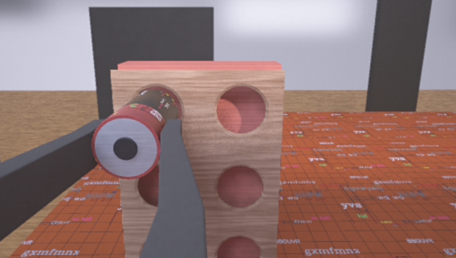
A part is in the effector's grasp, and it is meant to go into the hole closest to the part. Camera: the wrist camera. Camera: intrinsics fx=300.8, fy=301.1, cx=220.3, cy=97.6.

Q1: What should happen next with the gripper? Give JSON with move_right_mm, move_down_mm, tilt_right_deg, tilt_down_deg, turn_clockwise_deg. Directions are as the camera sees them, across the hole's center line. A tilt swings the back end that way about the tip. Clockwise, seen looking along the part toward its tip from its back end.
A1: {"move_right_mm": 0.5, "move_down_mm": 0.0, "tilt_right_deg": 0, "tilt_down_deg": 0, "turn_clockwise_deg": 0}

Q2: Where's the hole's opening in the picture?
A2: (156, 111)

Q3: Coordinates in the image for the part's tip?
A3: (154, 113)

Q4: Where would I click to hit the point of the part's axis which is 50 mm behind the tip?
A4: (132, 139)

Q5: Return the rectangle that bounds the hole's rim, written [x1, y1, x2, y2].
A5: [131, 86, 181, 134]

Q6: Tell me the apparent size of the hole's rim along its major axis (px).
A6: 50 px

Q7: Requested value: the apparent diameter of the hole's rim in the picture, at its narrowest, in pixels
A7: 47 px

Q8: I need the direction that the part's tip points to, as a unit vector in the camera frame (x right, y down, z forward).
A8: [0.00, -0.22, 0.98]

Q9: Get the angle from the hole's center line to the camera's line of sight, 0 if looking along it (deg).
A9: 19.3°

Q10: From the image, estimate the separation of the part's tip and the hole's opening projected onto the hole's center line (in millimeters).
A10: 6.0 mm

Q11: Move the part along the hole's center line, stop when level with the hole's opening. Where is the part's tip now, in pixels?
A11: (156, 111)
